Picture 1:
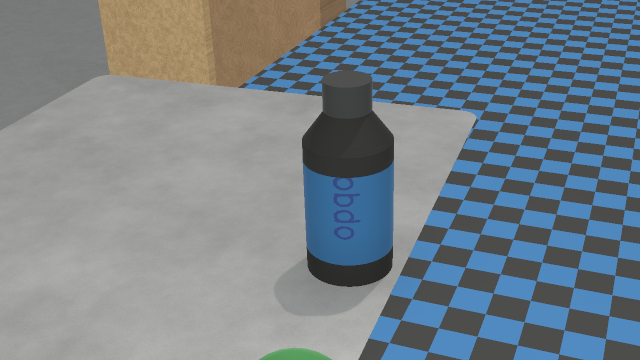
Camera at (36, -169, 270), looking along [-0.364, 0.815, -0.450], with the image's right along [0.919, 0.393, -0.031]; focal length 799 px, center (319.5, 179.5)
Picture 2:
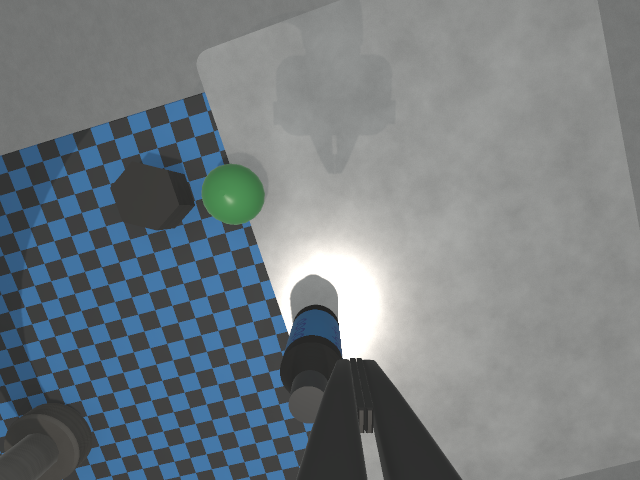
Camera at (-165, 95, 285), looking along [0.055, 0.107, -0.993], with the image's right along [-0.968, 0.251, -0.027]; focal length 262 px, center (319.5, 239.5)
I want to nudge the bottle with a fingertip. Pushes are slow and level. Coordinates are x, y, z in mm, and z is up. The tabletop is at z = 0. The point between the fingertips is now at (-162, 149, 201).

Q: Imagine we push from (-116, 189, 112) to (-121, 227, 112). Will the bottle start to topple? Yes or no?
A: Yes
